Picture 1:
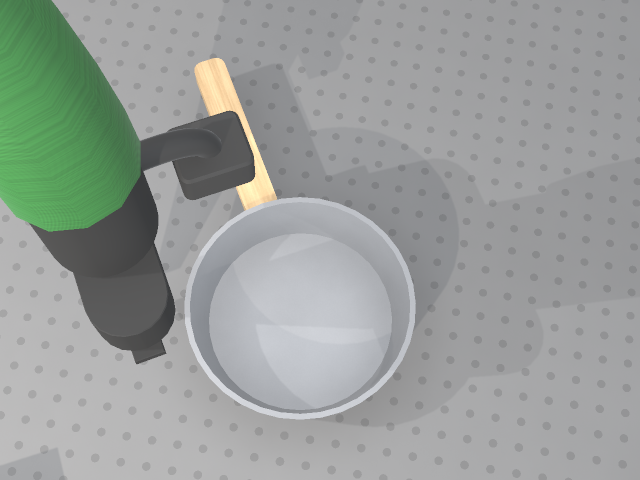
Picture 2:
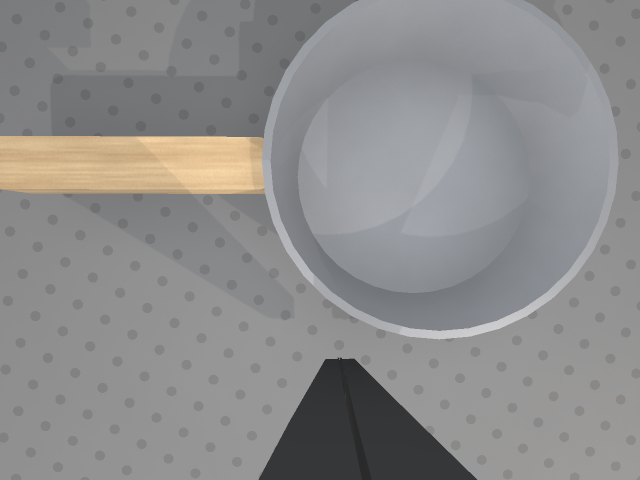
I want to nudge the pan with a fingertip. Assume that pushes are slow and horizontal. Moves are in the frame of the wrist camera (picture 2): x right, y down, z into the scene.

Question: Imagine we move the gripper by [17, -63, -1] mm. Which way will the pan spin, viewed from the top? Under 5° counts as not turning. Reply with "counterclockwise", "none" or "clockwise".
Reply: none

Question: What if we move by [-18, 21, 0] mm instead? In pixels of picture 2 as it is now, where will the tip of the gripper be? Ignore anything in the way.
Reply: [301, 412]

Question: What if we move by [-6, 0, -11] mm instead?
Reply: [326, 378]
